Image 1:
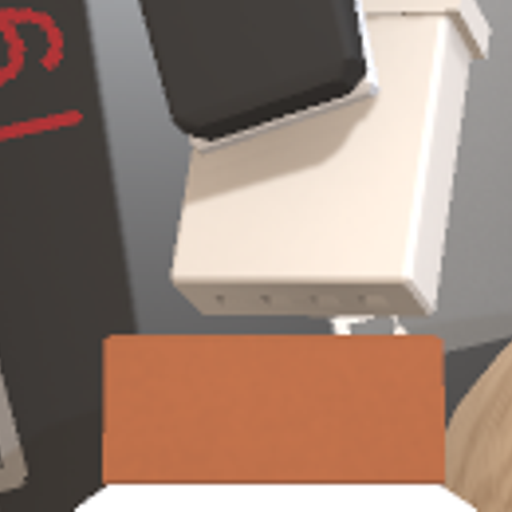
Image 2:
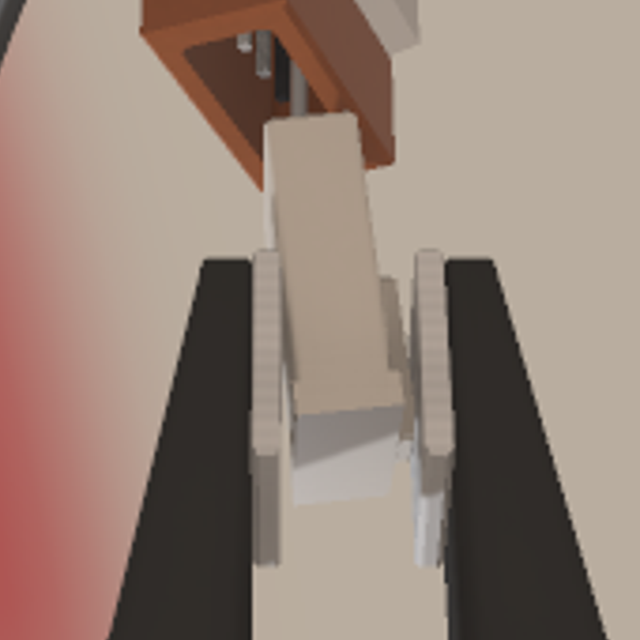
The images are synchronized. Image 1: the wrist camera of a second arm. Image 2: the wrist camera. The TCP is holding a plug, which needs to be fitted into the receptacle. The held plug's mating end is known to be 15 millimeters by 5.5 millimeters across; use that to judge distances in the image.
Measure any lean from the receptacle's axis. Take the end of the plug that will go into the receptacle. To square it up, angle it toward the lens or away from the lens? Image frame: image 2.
Away from the lens
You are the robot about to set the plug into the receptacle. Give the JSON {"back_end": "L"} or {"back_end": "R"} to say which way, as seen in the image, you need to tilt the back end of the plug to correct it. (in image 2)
{"back_end": "L"}
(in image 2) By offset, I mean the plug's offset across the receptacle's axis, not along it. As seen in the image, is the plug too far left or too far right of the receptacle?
Too far right
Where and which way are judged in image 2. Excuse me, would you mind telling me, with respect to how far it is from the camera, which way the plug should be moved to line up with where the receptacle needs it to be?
Nearer the camera
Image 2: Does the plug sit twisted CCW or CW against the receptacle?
It sits twisted 22° CW.
